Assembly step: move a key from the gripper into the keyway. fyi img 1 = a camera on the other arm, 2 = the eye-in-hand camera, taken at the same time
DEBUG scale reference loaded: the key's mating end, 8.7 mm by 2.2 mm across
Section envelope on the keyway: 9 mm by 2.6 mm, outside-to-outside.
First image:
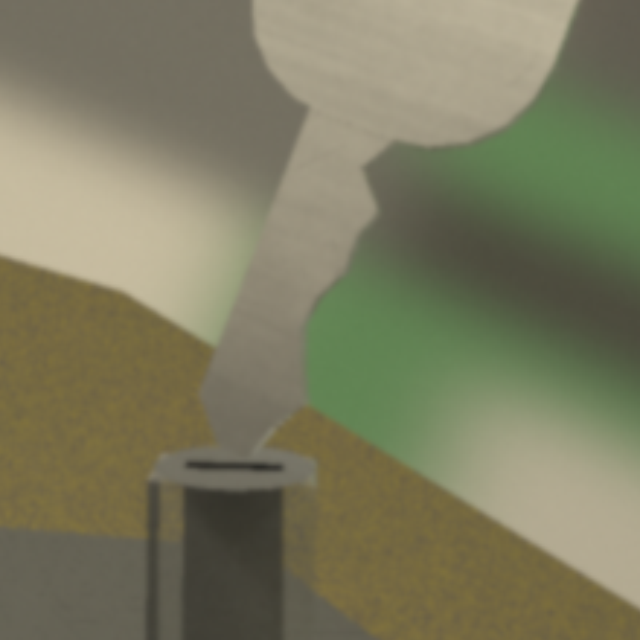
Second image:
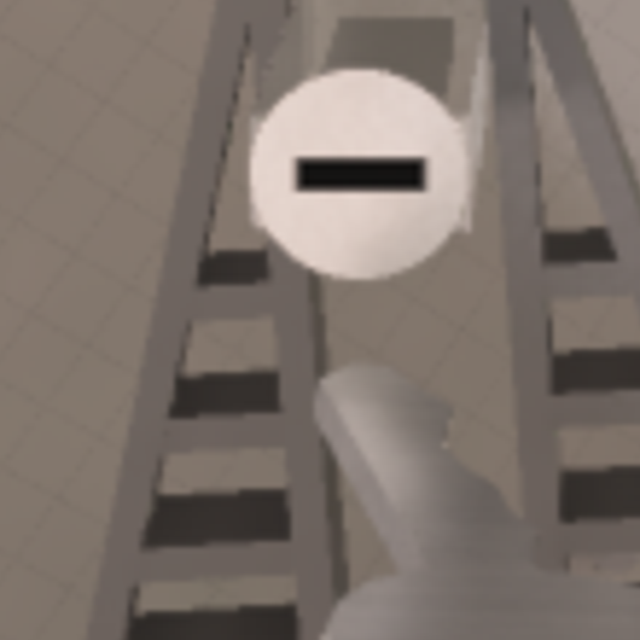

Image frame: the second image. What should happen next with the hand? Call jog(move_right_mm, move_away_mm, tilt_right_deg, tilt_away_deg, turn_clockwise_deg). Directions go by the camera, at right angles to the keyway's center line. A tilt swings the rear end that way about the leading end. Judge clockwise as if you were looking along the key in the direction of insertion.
jog(-3.7, -11.7, -20, 7, -14)
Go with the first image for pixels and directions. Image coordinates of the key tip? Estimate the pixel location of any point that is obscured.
(235, 450)
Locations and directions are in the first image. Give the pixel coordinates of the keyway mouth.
(234, 466)
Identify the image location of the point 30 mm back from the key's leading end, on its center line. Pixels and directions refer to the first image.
(368, 106)
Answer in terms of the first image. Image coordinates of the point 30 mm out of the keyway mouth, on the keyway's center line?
(236, 136)
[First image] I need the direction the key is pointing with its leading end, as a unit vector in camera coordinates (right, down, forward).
[-0.37, 0.92, -0.09]
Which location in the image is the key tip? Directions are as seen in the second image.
(367, 381)
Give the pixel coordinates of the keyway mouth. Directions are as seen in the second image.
(359, 174)
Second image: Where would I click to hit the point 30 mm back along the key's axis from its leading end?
(514, 617)
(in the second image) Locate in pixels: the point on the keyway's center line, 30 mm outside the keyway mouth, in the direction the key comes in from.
(300, 394)
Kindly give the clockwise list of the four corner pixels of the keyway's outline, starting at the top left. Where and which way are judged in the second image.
(292, 155), (426, 156), (426, 193), (292, 192)
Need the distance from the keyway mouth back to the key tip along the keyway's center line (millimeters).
4.6 mm
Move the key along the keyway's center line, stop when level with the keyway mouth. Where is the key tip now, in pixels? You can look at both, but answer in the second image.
(374, 348)
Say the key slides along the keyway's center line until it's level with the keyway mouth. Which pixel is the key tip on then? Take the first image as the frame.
(235, 508)
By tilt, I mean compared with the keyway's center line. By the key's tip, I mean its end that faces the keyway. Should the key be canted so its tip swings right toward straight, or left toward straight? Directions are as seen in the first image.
Right
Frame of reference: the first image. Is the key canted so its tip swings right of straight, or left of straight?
Left
